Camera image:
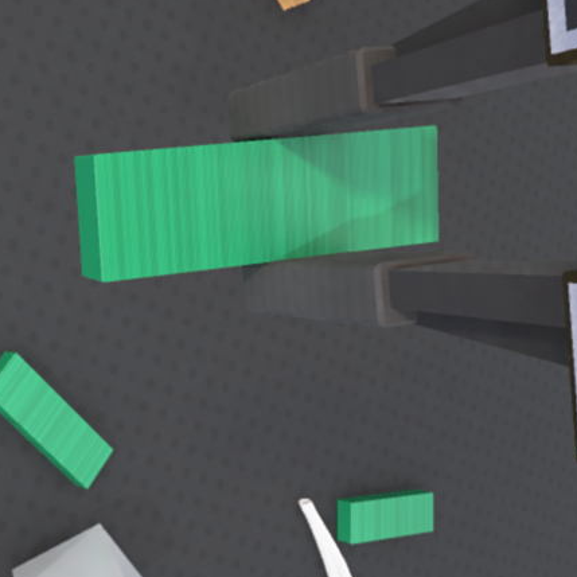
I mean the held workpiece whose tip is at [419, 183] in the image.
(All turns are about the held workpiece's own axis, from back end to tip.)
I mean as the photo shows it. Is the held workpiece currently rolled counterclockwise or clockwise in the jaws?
clockwise
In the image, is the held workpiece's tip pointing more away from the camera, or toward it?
away
